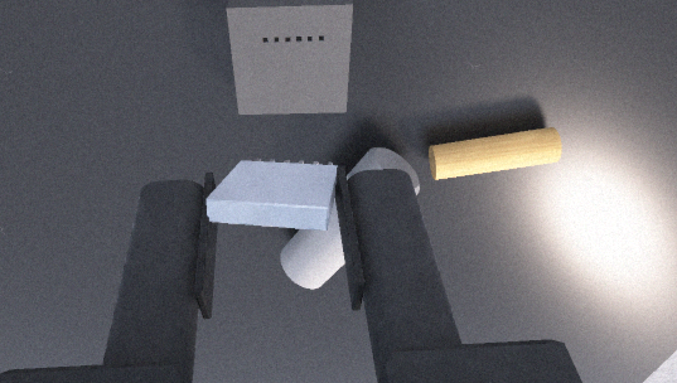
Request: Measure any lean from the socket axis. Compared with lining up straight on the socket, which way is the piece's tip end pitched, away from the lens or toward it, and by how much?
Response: Away from the lens, 21°
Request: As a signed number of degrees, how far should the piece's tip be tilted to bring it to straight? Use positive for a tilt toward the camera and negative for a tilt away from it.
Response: +21°
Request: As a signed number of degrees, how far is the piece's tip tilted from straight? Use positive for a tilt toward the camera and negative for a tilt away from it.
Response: -21°
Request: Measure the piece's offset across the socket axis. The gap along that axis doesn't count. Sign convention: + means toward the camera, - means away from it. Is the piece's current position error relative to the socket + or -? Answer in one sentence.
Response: The error is -.
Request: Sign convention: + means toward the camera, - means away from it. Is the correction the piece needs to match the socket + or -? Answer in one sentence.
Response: The correction is +.
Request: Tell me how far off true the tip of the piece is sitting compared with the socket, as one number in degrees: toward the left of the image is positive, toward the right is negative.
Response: -9°
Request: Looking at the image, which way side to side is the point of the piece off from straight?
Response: Right
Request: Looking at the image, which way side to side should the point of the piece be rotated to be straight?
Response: Left
